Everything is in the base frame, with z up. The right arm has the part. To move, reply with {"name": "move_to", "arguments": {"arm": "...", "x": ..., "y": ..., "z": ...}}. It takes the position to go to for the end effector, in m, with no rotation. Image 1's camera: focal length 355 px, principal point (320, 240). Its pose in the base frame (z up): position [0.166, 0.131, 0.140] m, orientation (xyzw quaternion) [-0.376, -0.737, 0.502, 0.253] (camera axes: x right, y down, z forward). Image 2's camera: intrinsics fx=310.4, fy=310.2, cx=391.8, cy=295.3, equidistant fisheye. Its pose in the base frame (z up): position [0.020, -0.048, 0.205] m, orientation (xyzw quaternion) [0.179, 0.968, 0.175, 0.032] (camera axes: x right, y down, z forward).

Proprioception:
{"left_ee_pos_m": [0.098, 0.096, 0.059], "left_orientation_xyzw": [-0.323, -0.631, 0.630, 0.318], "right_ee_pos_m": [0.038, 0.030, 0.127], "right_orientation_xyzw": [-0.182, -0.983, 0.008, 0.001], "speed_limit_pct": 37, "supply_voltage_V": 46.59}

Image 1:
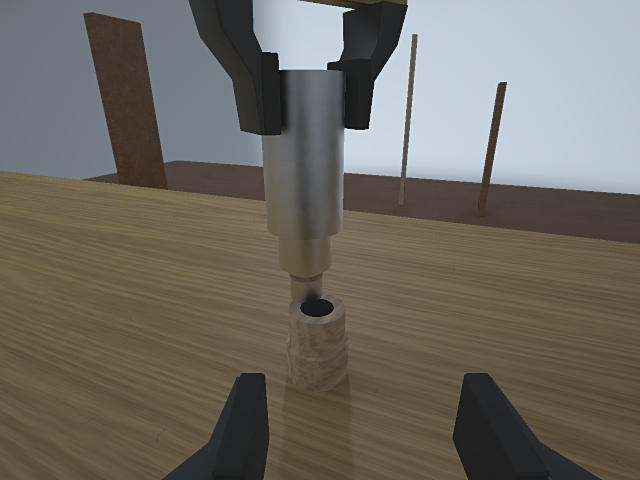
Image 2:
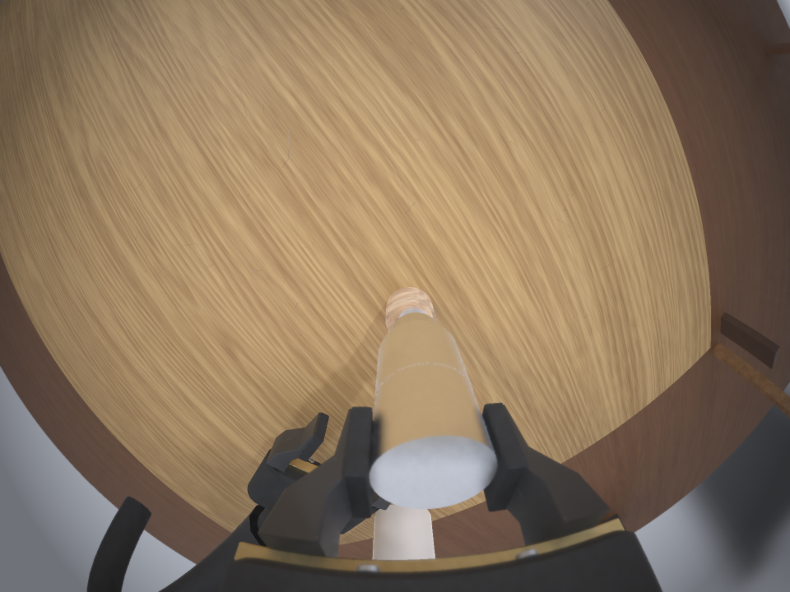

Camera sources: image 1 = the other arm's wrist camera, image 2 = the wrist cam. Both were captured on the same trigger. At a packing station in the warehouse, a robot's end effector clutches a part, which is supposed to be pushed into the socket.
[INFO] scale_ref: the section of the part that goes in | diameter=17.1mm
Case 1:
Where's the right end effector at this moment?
[0.038, 0.030, 0.127]
